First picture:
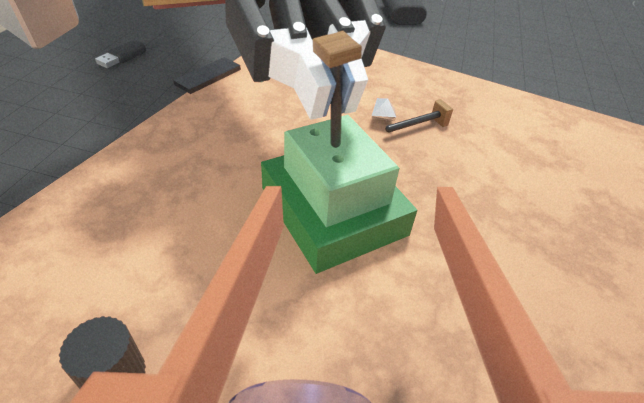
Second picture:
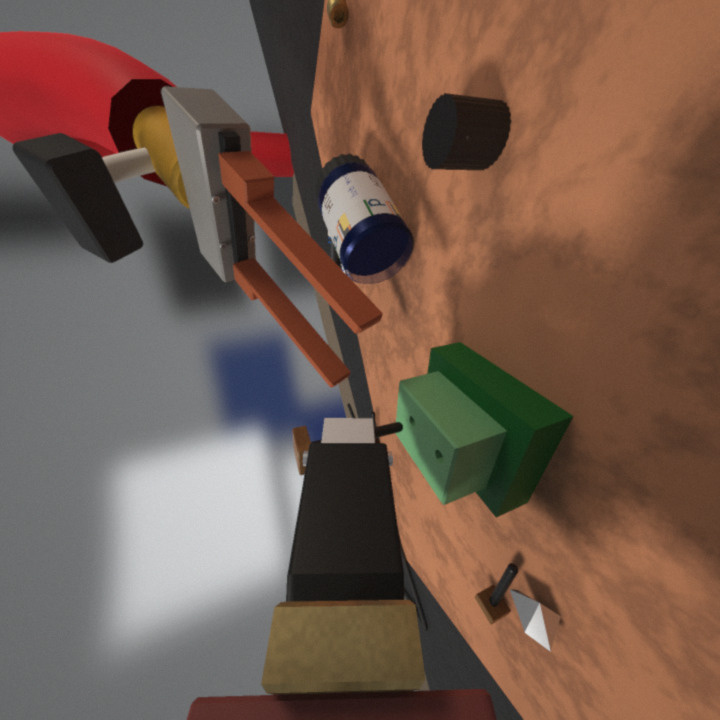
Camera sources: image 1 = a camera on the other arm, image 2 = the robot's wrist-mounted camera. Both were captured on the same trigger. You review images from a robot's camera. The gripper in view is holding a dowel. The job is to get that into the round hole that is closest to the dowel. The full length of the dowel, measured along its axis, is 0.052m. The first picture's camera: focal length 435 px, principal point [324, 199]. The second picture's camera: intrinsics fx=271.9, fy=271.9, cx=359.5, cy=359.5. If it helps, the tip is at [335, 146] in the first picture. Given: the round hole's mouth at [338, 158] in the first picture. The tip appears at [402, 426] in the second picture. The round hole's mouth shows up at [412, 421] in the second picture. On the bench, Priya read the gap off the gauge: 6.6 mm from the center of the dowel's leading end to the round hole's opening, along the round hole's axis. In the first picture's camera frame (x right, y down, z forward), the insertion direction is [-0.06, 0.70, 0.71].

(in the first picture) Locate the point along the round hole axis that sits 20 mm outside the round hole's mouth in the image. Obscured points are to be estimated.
[341, 124]

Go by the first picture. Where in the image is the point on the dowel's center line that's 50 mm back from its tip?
[336, 45]

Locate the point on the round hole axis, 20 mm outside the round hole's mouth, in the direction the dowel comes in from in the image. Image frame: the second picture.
[375, 432]

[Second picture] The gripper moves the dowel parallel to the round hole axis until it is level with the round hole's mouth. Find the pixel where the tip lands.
[414, 422]

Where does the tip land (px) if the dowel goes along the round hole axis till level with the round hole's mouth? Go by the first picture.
[334, 157]

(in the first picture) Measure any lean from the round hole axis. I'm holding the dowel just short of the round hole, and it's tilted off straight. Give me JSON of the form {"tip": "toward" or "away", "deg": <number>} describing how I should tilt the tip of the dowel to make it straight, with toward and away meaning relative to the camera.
{"tip": "toward", "deg": 2}

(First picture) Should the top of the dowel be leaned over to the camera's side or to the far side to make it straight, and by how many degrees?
To the far side, 2 degrees.

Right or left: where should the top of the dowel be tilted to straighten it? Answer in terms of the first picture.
right

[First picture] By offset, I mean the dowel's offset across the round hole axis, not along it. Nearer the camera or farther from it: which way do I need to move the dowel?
Nearer the camera.

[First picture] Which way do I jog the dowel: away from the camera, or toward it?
toward
